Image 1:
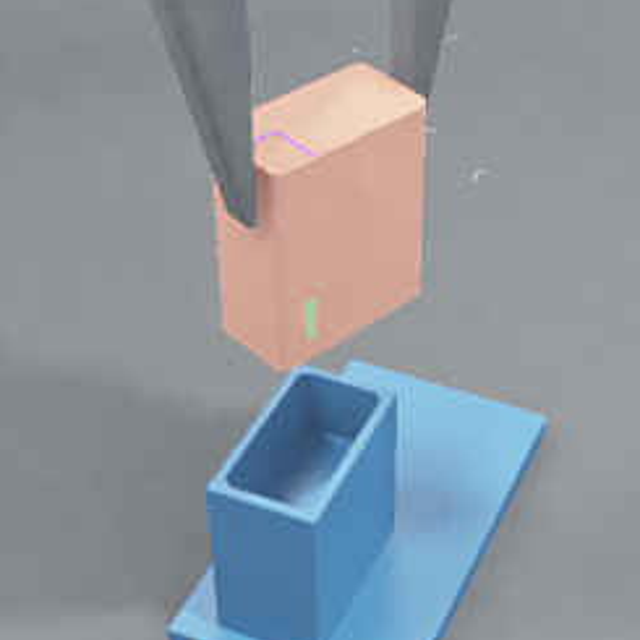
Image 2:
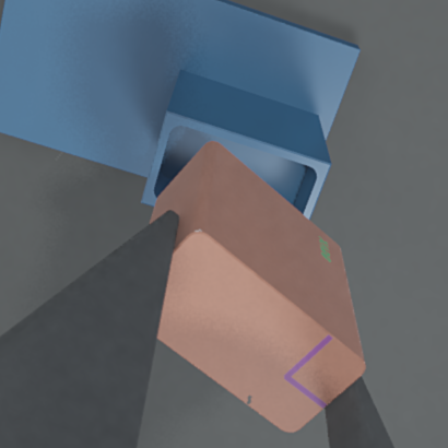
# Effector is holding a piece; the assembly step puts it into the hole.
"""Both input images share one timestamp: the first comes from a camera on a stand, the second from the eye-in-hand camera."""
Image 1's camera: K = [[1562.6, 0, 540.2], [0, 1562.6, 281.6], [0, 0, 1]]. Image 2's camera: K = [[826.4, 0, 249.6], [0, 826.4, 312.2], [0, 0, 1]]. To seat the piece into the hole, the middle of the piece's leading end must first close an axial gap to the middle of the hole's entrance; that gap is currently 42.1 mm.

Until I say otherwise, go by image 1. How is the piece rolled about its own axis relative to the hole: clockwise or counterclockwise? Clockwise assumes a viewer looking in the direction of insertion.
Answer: Clockwise
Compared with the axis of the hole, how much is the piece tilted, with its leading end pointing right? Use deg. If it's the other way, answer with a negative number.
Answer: 0
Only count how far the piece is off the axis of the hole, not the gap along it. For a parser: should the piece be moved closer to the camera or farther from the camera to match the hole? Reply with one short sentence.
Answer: It should be moved farther from the camera.
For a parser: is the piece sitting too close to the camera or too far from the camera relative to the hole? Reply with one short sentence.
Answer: It is too close to the camera.
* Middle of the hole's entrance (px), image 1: (305, 437)
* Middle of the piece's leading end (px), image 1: (323, 309)
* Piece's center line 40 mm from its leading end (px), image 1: (321, 151)
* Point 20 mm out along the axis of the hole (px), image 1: (303, 373)
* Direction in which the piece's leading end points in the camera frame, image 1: [-0.07, 0.78, 0.62]
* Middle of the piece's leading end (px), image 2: (249, 227)
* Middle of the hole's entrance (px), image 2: (235, 184)
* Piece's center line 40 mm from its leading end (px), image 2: (247, 315)
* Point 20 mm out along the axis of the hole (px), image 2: (233, 212)
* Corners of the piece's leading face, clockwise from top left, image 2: (212, 135), (345, 250), (283, 309), (151, 203)
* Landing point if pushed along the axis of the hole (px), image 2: (249, 165)
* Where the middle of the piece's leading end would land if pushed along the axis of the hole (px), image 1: (326, 451)
